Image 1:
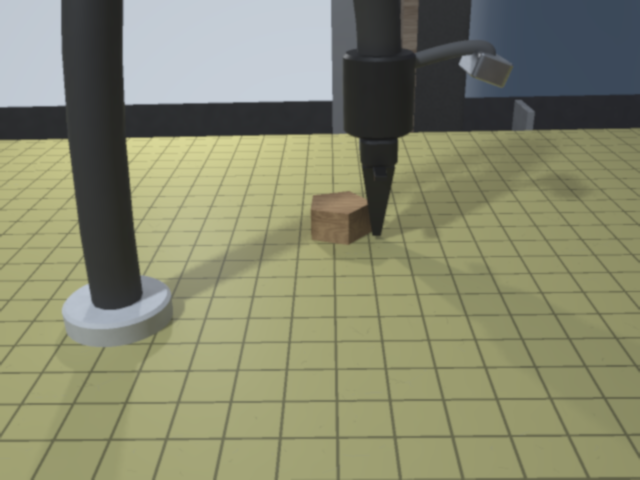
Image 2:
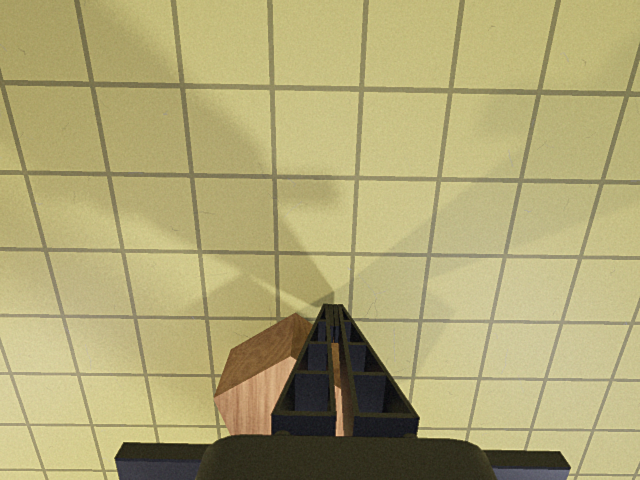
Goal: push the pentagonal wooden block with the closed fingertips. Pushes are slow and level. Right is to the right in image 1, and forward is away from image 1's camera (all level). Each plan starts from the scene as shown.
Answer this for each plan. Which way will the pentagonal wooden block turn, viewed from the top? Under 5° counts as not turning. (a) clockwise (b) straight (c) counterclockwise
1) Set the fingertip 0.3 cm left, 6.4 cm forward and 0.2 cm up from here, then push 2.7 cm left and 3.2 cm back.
b
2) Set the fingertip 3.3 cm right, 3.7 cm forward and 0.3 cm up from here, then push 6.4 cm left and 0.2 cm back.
c
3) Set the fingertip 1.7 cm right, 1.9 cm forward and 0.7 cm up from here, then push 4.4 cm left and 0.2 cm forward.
b
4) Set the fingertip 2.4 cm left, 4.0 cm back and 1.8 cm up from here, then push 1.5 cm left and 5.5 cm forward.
b
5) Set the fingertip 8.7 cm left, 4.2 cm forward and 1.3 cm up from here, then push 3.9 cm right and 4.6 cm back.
c
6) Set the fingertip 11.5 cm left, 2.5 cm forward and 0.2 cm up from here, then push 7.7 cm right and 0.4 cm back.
b
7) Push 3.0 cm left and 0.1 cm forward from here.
a
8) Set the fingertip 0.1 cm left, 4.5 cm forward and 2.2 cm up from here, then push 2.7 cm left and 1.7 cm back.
b
